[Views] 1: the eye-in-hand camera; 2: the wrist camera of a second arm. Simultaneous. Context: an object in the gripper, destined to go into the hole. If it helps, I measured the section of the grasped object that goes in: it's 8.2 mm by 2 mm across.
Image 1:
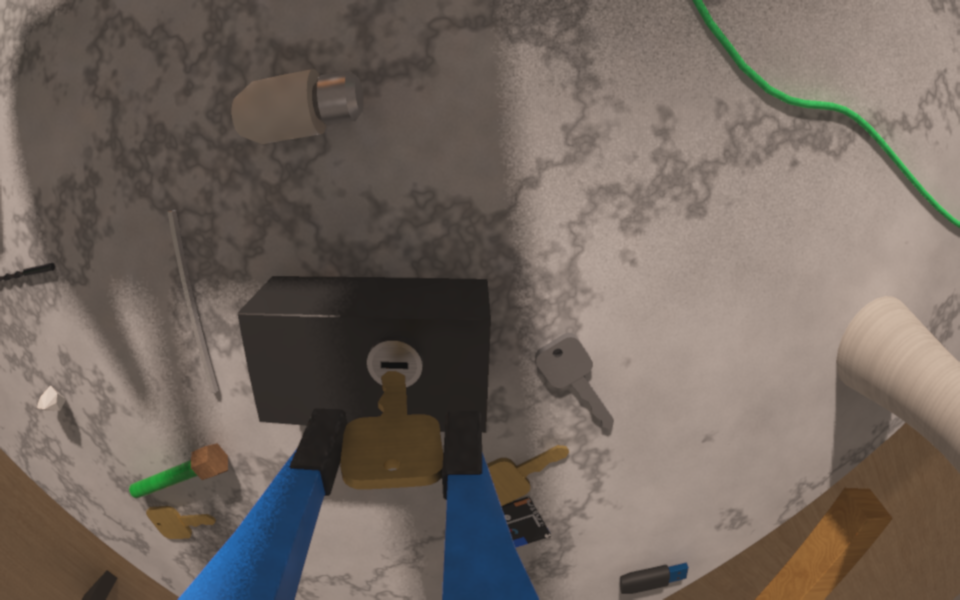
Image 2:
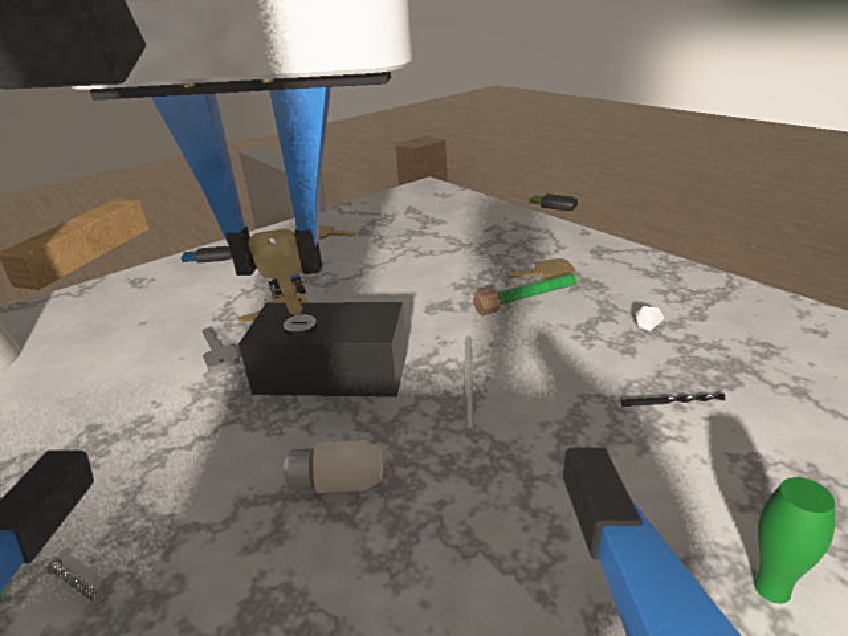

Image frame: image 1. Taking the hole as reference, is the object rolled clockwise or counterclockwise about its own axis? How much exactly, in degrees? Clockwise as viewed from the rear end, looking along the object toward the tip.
Counterclockwise, 1 degree
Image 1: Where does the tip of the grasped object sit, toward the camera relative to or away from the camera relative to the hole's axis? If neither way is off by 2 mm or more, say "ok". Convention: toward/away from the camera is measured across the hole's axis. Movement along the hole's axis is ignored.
ok
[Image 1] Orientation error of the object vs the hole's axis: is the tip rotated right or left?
Left
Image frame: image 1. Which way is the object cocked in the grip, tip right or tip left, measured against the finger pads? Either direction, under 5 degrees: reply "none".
Left
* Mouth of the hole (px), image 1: (394, 365)
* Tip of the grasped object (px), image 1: (391, 373)
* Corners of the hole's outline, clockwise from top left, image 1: (380, 361), (408, 362), (408, 369), (380, 368)
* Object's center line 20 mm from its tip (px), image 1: (391, 411)
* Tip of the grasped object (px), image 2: (298, 315)
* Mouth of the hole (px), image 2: (299, 323)
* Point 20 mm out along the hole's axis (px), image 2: (293, 290)
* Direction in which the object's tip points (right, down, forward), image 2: [0.20, 0.85, 0.49]
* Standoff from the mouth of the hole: 5 mm
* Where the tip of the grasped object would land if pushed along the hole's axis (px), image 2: (299, 323)
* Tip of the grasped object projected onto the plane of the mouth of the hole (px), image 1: (393, 365)
